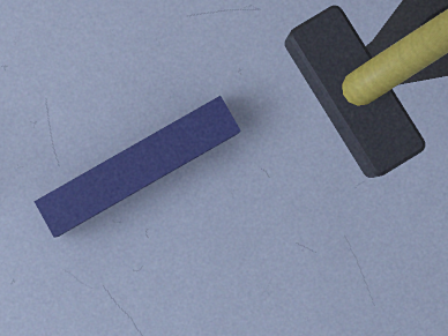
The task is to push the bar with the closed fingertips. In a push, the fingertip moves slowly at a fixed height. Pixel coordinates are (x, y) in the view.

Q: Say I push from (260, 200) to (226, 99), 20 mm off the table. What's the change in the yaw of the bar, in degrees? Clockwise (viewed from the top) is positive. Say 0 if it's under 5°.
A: -21
